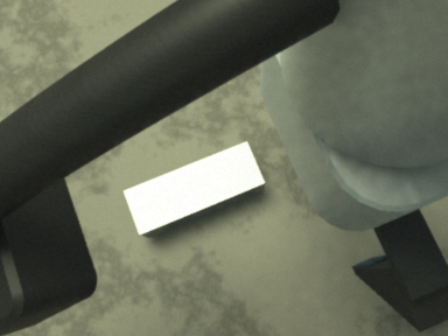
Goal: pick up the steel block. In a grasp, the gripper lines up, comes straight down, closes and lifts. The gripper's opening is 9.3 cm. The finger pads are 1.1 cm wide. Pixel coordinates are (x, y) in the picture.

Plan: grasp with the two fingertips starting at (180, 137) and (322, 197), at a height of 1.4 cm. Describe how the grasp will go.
It slips out as the fingers close.
